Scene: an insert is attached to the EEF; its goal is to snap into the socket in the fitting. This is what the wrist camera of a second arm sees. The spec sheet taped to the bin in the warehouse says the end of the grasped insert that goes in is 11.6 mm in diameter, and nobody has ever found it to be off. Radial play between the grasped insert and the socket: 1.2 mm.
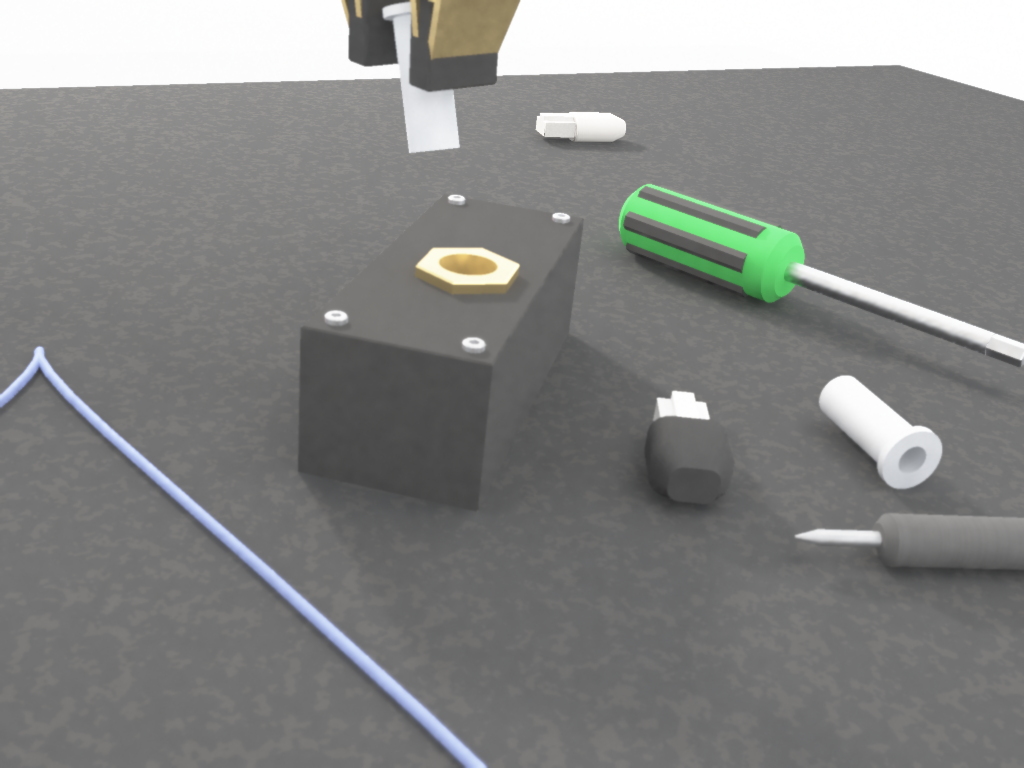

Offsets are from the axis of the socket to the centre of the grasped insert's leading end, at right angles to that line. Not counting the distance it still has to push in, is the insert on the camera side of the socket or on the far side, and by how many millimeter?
On the far side, 9.0 mm.
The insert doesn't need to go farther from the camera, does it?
No, it doesn't.
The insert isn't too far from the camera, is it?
Yes, it is.
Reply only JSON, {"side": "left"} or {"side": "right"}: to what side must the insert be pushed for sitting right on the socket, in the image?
{"side": "right"}
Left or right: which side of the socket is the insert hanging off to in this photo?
left
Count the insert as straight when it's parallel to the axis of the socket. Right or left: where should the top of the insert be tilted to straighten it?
right
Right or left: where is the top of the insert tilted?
left
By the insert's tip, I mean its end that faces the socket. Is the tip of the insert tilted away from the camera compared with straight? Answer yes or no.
no
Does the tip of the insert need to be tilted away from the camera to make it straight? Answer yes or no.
yes
